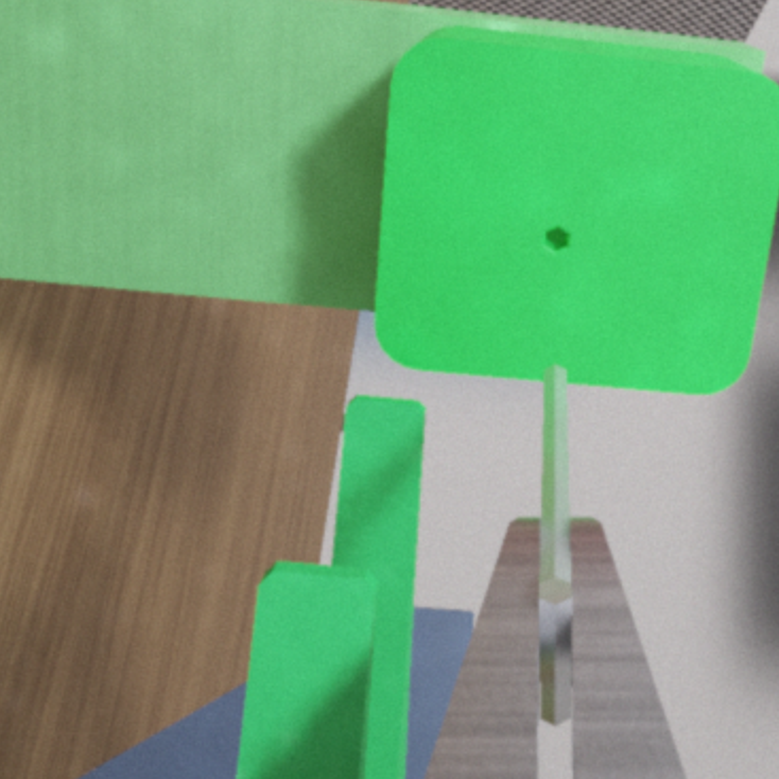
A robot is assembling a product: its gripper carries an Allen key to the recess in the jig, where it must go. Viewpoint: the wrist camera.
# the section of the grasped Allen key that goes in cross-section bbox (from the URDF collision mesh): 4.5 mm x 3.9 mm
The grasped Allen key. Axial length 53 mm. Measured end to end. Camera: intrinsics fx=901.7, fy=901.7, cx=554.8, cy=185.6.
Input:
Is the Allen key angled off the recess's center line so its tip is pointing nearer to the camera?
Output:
yes
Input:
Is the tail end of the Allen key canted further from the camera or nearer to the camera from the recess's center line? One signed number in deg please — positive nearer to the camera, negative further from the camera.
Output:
-7
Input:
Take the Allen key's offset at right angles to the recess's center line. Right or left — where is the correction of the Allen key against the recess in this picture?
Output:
Right
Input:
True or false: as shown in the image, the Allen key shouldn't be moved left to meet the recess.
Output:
True
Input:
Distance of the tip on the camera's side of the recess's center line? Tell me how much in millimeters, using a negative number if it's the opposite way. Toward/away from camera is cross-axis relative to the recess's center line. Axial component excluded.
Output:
-13.8
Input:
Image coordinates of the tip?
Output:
(555, 374)
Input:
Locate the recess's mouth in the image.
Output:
(556, 240)
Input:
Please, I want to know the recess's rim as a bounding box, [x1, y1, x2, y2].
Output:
[544, 228, 568, 251]
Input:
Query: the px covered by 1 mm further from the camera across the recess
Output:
4.6
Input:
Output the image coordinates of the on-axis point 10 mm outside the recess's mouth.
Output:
(558, 255)
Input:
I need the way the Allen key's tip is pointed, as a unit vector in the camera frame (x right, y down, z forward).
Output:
[0.00, -0.36, 0.93]
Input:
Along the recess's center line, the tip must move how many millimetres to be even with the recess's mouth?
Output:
33.4 mm
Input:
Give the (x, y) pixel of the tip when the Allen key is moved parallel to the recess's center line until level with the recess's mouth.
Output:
(550, 303)
